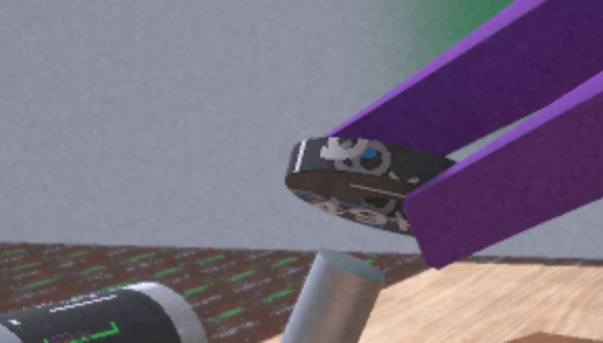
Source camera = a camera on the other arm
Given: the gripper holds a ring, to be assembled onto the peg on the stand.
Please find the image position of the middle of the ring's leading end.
(396, 209)

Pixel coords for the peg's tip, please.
(352, 264)

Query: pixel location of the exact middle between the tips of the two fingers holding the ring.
(373, 201)

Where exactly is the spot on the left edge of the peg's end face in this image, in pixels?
(319, 250)

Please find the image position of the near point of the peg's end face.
(349, 272)

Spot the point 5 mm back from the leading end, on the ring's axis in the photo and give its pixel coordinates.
(401, 187)

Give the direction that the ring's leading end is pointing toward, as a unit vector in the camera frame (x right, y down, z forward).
[-0.22, 0.95, -0.22]

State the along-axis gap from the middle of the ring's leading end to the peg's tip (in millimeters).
16.0

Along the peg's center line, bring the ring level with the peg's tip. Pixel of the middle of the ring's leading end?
(366, 277)

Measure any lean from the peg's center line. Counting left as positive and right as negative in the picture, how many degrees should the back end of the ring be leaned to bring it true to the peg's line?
-10°

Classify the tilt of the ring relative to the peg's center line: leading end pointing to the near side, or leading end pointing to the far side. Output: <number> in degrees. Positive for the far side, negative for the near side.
-23

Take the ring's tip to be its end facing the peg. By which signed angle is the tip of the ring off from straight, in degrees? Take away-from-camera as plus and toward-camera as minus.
-23°

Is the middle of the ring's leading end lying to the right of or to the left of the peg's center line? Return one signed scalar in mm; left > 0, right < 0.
-3.8

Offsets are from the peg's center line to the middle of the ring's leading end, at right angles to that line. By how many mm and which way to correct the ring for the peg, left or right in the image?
3.8 mm left

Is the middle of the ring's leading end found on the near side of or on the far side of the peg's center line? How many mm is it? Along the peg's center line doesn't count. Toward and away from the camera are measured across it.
6.4 mm to the near side

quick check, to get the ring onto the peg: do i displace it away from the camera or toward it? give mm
away from the camera, 6.4 mm
